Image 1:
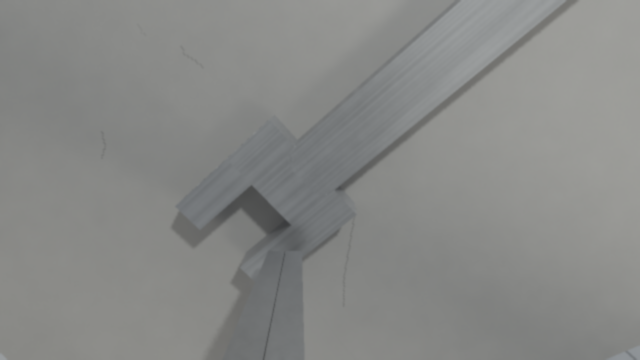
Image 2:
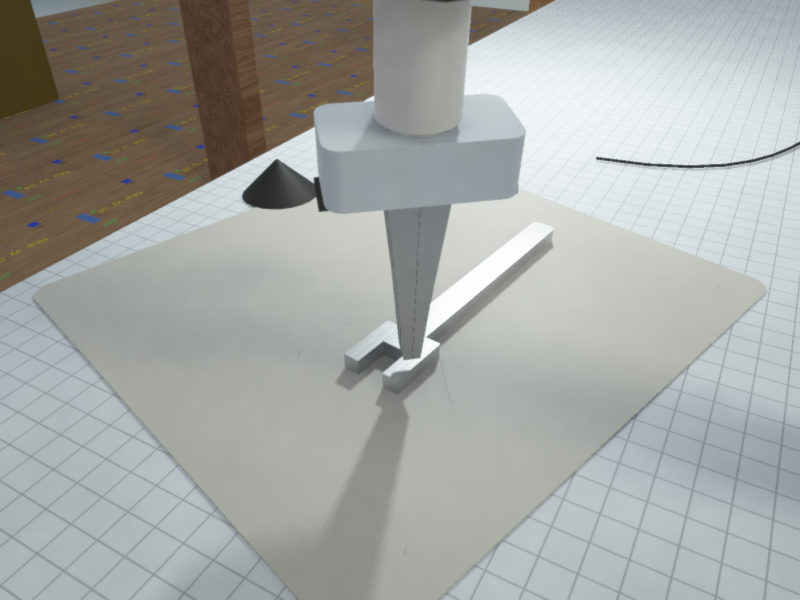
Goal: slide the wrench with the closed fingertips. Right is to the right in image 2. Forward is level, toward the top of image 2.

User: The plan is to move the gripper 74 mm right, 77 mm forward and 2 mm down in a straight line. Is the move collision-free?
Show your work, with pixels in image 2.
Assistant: Path of the gripper's tip: (409, 352) to (512, 285)
Height above the table: 20 mm to 19 mm
Nothing is in the way.
Answer: Yes.
